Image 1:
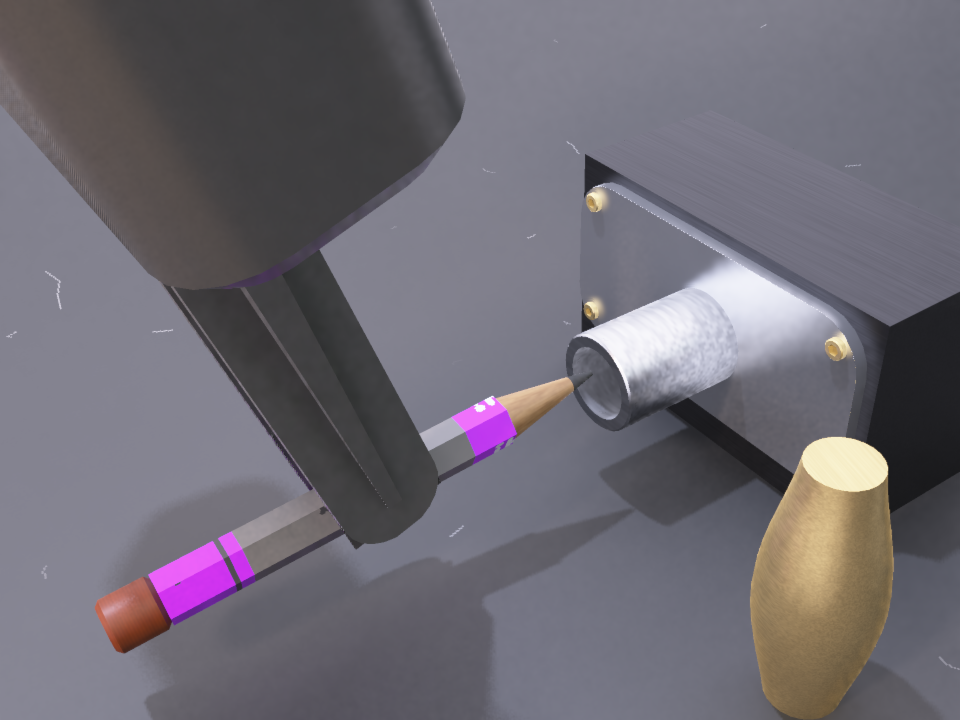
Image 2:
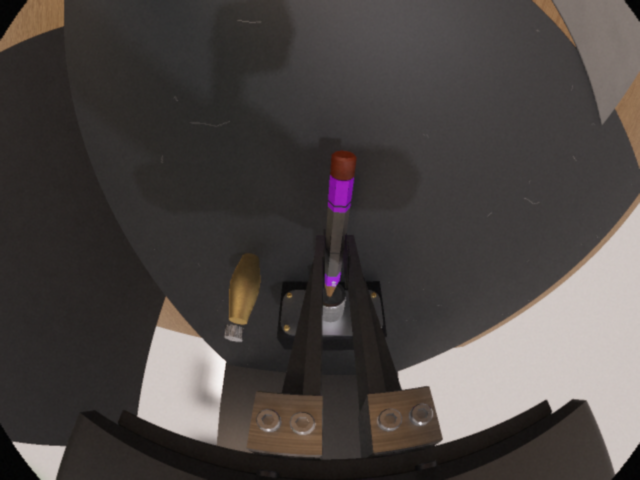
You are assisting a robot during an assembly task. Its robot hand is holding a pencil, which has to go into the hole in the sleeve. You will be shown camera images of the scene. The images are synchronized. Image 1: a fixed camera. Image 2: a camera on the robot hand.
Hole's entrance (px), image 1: [596, 383]
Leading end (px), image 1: [591, 372]
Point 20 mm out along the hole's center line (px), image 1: [518, 419]
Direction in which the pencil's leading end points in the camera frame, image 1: [0.84, -0.43, 0.32]
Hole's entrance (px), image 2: [331, 294]
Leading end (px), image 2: [328, 298]
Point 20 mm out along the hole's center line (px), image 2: [331, 280]
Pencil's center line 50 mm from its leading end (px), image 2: [334, 249]
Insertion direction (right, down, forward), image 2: [0.00, 0.67, 0.74]
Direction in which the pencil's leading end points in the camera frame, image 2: [-0.05, 0.76, 0.65]
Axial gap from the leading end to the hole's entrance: 3 mm
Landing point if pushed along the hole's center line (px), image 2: [328, 300]
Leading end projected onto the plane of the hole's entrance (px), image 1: [601, 368]

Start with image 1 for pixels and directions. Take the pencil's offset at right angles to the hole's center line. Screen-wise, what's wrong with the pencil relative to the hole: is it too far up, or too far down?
It's too far up on the screen.

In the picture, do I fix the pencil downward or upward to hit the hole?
Fix it downward in the picture.

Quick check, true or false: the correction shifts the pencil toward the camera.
False

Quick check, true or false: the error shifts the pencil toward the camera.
True

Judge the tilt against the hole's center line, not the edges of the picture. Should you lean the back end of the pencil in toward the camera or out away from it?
toward

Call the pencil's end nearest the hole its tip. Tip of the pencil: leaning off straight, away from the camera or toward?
Toward

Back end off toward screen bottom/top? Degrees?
Toward screen bottom, 3°
